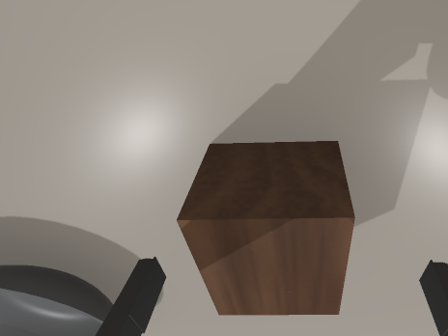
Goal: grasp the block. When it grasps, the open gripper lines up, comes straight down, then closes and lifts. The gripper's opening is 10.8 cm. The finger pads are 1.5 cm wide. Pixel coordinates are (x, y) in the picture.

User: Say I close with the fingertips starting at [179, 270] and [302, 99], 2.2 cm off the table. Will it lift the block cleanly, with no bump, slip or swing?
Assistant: No
